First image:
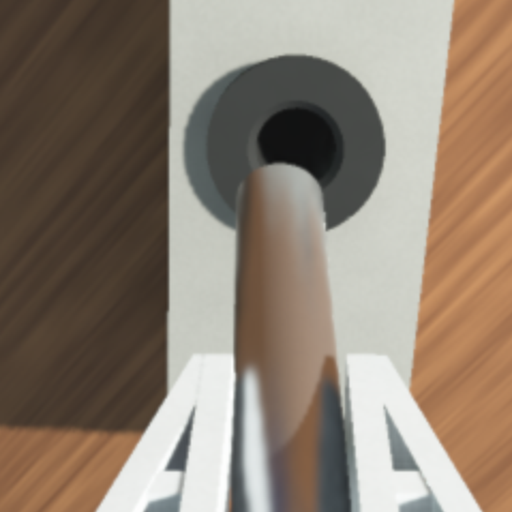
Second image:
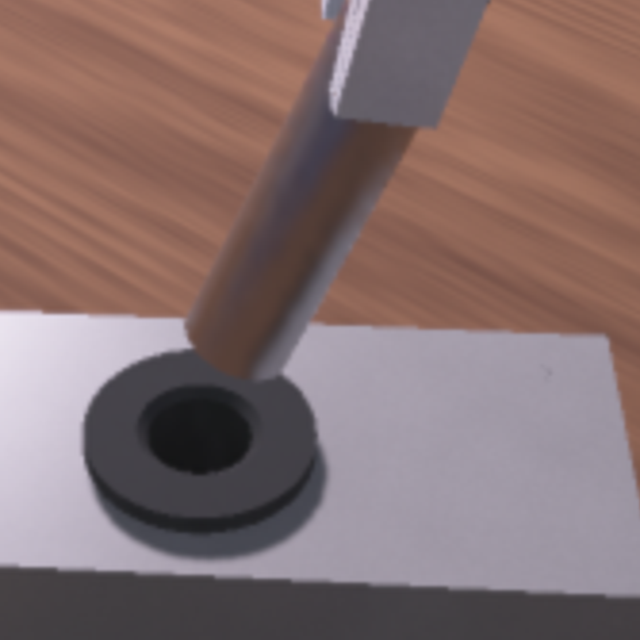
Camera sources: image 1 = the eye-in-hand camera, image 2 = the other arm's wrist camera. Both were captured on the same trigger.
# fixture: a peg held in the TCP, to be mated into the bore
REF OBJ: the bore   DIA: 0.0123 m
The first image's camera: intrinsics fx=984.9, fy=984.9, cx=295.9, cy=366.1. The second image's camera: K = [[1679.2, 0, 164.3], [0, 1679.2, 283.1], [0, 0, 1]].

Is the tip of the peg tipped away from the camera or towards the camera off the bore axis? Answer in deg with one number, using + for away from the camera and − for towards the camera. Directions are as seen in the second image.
-3

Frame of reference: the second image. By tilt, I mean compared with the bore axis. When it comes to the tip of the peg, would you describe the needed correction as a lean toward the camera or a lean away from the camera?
Away

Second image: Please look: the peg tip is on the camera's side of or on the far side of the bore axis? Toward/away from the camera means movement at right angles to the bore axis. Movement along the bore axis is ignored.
Camera's side

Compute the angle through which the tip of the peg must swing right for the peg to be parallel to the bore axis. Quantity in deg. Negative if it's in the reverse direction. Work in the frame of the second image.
21

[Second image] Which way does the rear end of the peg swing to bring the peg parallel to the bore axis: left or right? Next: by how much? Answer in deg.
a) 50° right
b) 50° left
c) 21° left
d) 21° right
c
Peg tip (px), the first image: (279, 201)
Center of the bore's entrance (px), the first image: (295, 150)
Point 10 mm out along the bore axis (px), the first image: (296, 164)
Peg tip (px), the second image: (236, 340)
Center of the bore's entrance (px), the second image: (199, 428)
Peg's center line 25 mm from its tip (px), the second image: (329, 164)
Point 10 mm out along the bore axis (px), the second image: (200, 366)
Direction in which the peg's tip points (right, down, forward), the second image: [-0.35, 0.73, 0.59]
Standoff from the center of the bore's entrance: 16.2 mm
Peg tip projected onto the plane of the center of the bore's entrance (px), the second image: (233, 443)
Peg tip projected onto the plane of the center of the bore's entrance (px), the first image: (280, 175)
